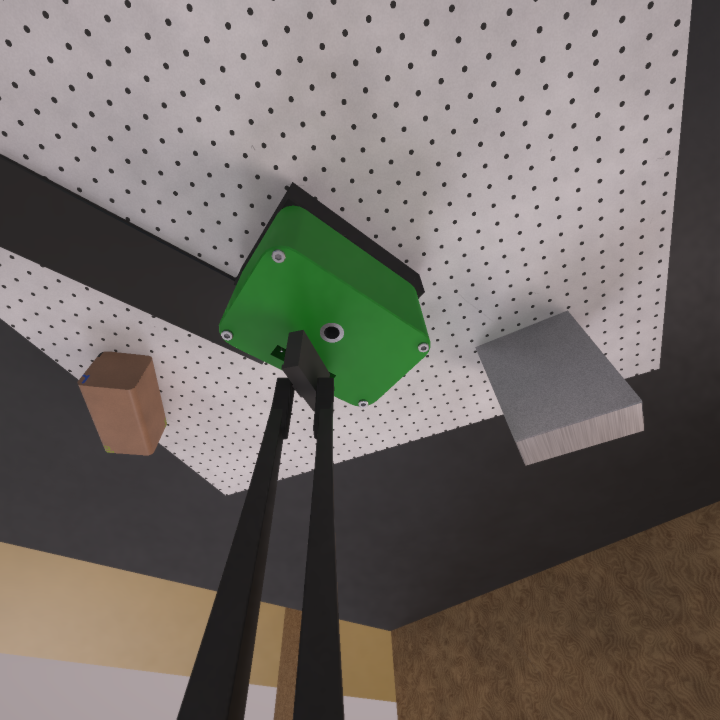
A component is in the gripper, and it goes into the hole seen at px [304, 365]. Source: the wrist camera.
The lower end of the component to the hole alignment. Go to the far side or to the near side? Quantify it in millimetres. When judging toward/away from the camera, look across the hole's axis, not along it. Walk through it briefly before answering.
Leading end at [310, 353], hole at [304, 365]
Gap along the axis ≈ 4.2 mm
Pushed straight in, it lands at [311, 348]
Its miss has a component of 17.8 px to the near side
Scale that way ≈ 1.63 px/mm
Offset = 17.8 / 1.63 = 10.9 mm
Final answer: far side, 10.9 mm
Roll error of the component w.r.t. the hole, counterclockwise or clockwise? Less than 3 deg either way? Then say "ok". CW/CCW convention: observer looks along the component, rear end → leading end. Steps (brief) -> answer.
Across its leading end, its midline runs from [304, 355] to [317, 352]
Matched to the hole, that would run from [307, 357] to [314, 350]
So it's rolled about 36° clockwise
Final answer: clockwise
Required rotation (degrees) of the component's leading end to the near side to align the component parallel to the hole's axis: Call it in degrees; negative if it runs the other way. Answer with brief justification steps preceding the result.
Leading end at [310, 353]
20 mm back along its center line: [306, 390]
If it were straight, that would be at [307, 384]
The difference has a component of 7.2 px to the far side
At about 1.72 px/mm, that's 7.2 / 1.72 = 4.2 mm
Its rear end leans asin(4.2 / 20) = 12° that way, so its leading end points to the near side
Final answer: -12
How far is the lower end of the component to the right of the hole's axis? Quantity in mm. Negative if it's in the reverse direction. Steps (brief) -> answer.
Leading end at [310, 353], hole at [304, 365]
Gap along the axis ≈ 4.2 mm
Pushed straight in, it lands at [311, 348]
Its miss has a component of 5.2 px right
Scale that way ≈ 2.14 px/mm
Offset = 5.2 / 2.14 = 2.4 mm
Final answer: 2.4
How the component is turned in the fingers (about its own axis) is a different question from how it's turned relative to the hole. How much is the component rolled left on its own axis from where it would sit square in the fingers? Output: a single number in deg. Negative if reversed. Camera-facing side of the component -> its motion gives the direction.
18
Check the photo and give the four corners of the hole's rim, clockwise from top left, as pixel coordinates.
[277, 344], [336, 375], [328, 384], [270, 354]
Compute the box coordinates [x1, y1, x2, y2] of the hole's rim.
[270, 344, 336, 384]
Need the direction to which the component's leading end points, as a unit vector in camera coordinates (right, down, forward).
[0.01, -0.78, 0.62]
